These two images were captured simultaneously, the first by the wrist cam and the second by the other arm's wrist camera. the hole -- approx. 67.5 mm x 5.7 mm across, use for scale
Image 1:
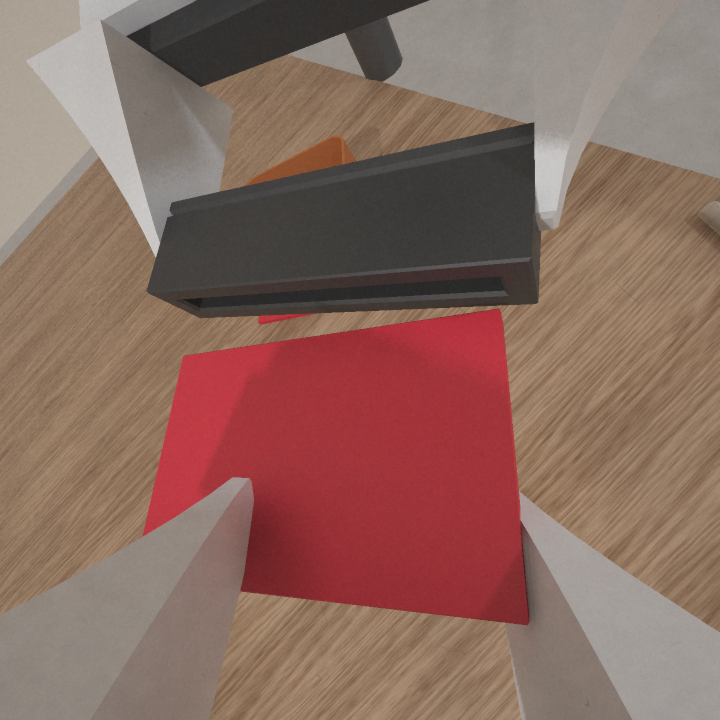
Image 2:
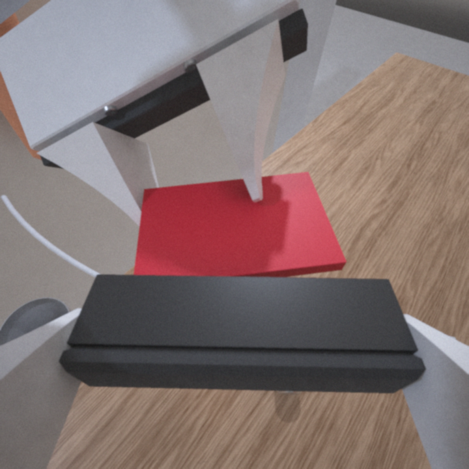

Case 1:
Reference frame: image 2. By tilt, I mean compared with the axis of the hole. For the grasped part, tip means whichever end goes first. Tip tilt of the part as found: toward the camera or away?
As found, the tip is tilted 5° away from the camera.

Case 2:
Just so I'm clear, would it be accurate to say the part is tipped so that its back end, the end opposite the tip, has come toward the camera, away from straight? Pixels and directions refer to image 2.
Yes

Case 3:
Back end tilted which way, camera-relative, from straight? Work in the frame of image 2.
Toward the camera.

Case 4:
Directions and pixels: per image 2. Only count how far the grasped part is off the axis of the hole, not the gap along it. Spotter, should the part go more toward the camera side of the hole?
Yes

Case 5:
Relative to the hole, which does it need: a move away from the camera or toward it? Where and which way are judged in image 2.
toward

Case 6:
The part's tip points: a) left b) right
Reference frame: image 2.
b

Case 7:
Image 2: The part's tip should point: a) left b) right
a
